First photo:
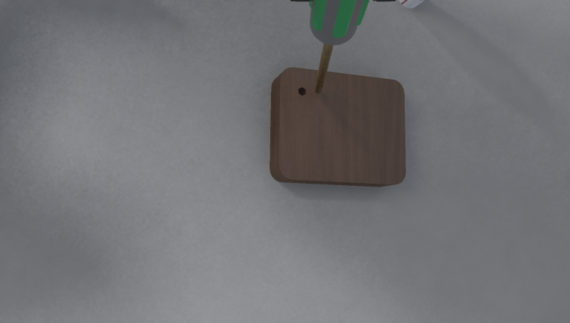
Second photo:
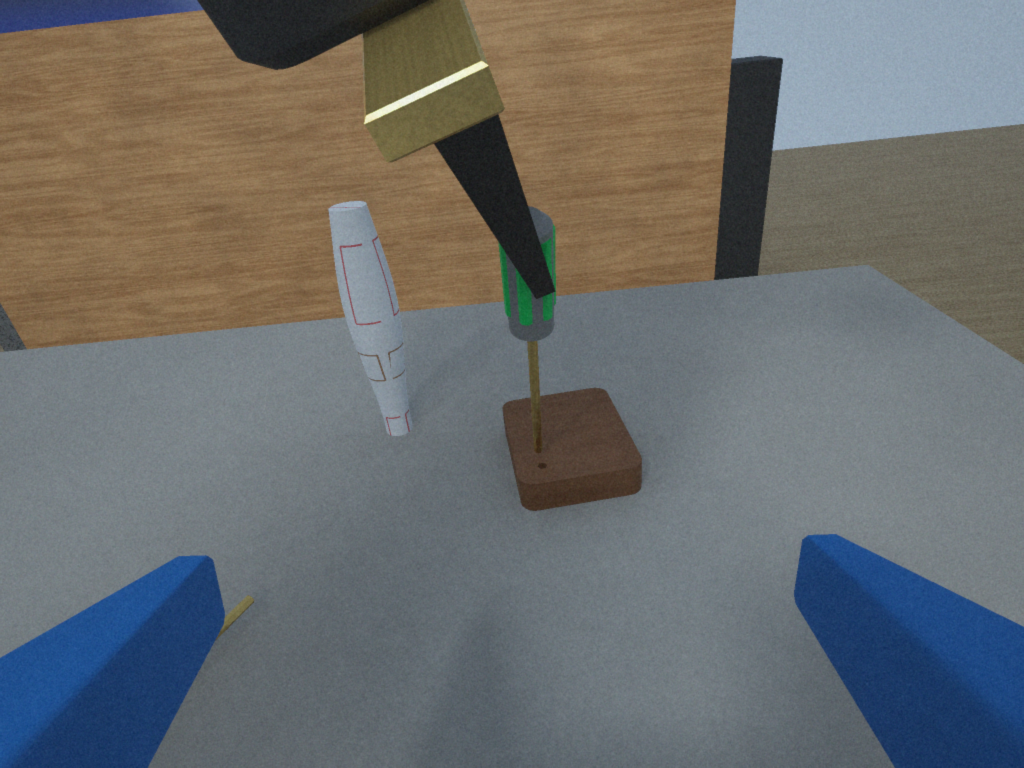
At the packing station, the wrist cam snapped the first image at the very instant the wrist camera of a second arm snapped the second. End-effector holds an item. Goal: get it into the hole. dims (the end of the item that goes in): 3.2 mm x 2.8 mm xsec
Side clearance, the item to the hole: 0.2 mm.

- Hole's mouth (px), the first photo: [302, 91]
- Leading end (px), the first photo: [318, 90]
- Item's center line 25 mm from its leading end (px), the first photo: [322, 70]
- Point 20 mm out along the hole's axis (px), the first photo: [320, 77]
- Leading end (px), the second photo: [538, 450]
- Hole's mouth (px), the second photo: [542, 465]
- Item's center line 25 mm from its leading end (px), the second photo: [536, 409]
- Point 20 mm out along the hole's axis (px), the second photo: [538, 421]
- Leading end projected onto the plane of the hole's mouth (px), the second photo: [538, 456]
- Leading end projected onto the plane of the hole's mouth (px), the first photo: [315, 92]

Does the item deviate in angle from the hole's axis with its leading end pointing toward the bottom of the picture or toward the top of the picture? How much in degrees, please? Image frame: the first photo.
1 degree down

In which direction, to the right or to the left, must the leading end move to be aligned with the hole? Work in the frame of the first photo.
Left

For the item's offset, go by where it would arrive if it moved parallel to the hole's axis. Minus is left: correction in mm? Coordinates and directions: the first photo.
-6.0 mm

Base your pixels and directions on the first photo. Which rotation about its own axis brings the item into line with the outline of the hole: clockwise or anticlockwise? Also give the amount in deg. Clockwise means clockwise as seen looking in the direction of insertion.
Hard to tell from this view: somewhere between 15 degrees clockwise and 18 degrees anticlockwise. A closer look or another angle would help.
